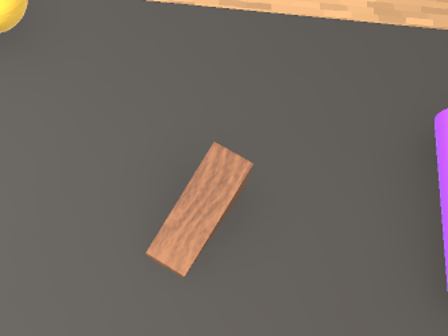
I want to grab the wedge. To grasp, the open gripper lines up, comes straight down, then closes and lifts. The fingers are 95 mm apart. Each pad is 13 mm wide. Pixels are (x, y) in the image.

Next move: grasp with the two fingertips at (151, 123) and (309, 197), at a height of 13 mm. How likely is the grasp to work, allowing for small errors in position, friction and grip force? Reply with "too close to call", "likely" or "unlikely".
too close to call
